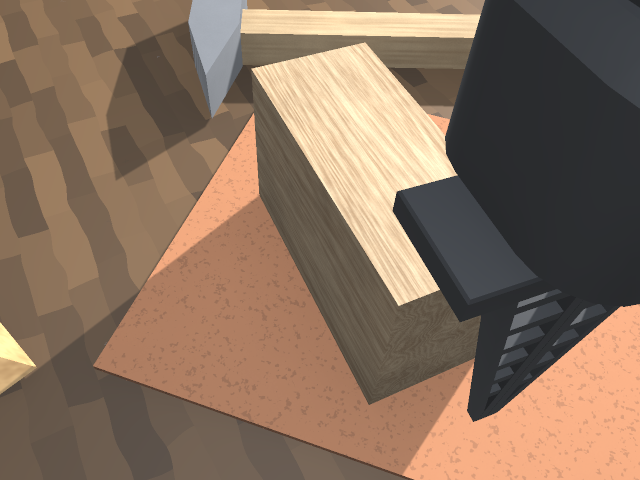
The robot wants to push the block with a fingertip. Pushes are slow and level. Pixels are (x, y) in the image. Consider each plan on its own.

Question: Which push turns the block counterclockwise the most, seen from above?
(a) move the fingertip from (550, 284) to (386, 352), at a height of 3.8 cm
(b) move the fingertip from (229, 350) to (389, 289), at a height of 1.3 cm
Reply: (b)

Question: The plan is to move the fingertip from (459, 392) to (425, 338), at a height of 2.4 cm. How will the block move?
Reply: It slides along with almost no turn.

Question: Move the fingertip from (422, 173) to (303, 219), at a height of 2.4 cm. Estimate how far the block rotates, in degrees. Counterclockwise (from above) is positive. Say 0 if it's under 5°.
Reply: 48
